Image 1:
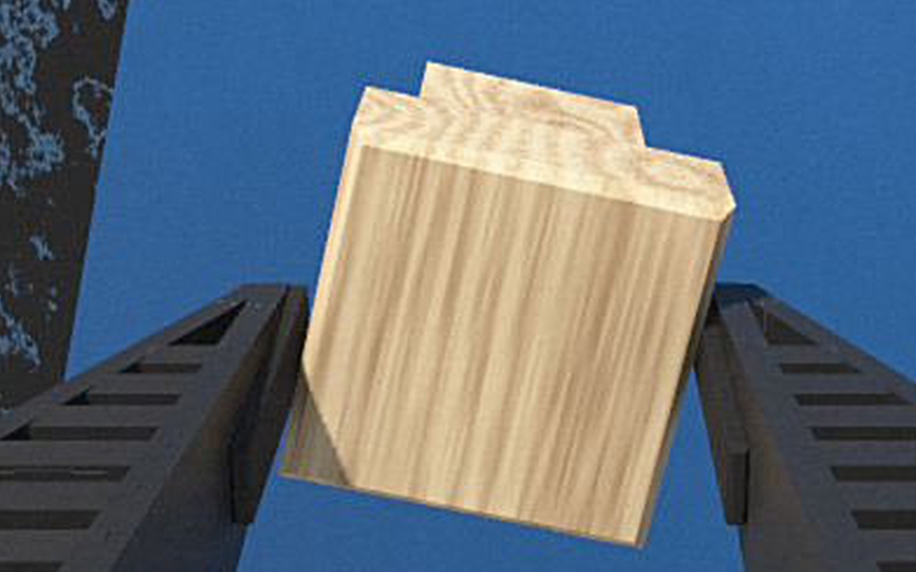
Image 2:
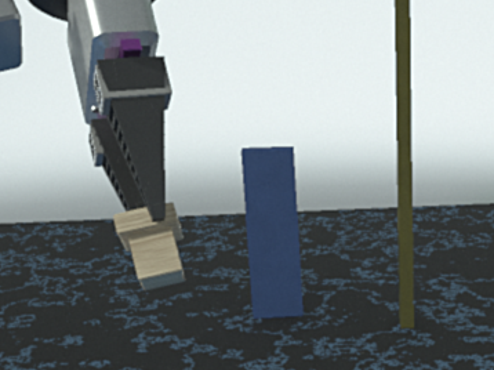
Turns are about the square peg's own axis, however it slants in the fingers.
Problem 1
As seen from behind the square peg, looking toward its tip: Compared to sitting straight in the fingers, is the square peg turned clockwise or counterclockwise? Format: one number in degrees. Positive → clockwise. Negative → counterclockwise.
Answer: 13
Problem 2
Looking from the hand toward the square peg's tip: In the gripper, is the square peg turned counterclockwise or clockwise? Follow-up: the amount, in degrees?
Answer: clockwise, 13°
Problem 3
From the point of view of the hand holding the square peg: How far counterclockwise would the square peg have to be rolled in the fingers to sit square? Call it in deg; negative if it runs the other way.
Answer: 13
